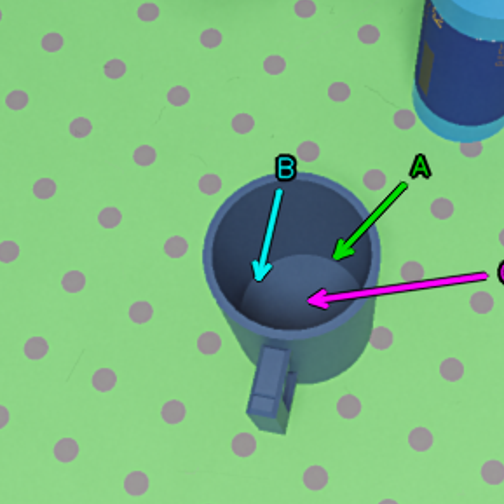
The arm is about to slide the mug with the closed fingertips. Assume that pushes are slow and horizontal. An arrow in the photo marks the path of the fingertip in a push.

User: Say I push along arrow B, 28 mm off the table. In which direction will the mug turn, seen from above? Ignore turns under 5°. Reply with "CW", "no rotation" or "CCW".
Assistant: CCW
